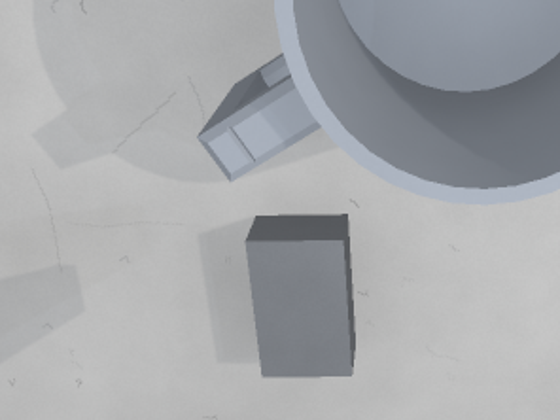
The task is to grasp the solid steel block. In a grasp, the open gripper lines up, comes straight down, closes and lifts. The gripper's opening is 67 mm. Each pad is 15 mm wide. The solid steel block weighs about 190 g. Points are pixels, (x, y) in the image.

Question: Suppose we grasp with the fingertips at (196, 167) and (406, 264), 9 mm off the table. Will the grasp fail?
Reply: Yes
